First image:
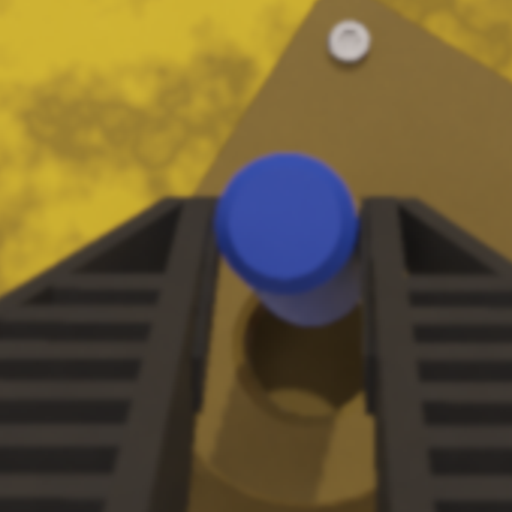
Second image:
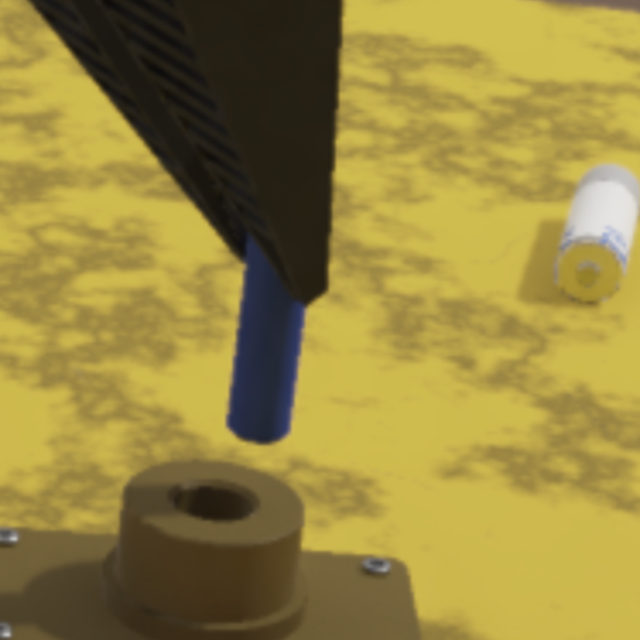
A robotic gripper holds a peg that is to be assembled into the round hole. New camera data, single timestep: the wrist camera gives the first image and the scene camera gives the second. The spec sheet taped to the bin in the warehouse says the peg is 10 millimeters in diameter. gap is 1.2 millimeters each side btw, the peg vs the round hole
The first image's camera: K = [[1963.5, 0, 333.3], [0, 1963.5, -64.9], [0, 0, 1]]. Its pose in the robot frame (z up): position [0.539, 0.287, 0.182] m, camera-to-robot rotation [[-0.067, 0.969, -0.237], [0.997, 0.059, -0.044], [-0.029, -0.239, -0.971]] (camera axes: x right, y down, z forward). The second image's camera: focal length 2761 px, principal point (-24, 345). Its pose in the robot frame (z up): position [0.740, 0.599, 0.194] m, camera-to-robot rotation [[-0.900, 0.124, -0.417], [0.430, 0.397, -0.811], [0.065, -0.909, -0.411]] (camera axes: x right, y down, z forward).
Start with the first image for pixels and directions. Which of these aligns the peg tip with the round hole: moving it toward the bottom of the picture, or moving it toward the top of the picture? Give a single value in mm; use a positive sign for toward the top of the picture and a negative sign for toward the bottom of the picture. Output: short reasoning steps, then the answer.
Tip at (311, 267), round hole at (309, 346)
Gap along the axis ≈ 10.4 mm
Pushed straight in, it lands at (316, 276)
Its miss has a component of 69.9 px toward the top of the picture
Scale that way ≈ 11.14 px/mm
Offset = 69.9 / 11.14 = 6.3 mm
Final answer: -6.3
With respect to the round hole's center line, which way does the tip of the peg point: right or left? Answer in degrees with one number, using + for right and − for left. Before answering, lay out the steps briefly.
Tip at (311, 267)
30 mm back along its center line: (288, 227)
If it were straight, that would be at (295, 236)
The difference has a component of 7.0 px left
At about 13.93 px/mm, that's 7.0 / 13.93 = 0.5 mm
Its back end leans asin(0.5 / 30) = 1° that way, so its tip points right
Final answer: 1
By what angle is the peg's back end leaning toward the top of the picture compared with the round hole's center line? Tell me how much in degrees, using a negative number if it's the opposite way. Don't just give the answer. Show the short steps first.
Tip at (311, 267)
30 mm back along its center line: (288, 227)
If it were straight, that would be at (295, 236)
The difference has a component of 8.4 px toward the top of the picture
At about 14.04 px/mm, that's 8.4 / 14.04 = 0.6 mm
Its back end leans asin(0.6 / 30) = 1° that way, so its tip points toward the bottom of the picture
Final answer: 1
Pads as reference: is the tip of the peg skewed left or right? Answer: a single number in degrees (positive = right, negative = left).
3
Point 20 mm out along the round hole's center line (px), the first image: (299, 337)
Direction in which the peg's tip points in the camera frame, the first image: [0.05, 0.26, 0.97]
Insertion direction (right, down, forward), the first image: [0.03, 0.24, 0.97]
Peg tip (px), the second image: (257, 433)
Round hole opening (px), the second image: (214, 499)
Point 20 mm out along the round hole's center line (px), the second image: (227, 382)
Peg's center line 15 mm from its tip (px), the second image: (268, 343)
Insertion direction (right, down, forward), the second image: [-0.07, 0.91, 0.41]
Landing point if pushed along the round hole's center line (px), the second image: (249, 494)
